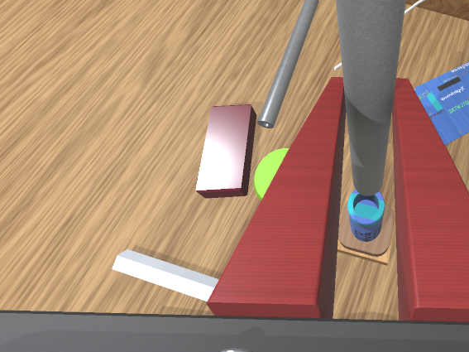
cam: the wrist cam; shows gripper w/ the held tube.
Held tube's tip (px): [368, 180]
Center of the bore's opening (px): [366, 204]
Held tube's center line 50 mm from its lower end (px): [368, 133]
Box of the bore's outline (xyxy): [353, 191, 379, 218]
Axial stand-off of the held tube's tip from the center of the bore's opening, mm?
Hard to tell when looking along the axis: roughly 30 to 51 mm. A look from the side would help.
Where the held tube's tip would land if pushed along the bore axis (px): [367, 202]
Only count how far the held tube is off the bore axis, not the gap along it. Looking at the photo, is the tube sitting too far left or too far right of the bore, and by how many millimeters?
Too far right, 1 mm
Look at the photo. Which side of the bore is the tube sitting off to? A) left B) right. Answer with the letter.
B
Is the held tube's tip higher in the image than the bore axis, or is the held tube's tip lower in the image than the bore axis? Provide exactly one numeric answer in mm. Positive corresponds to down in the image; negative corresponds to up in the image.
-1
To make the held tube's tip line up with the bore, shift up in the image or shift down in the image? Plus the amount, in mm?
Down, 1 mm
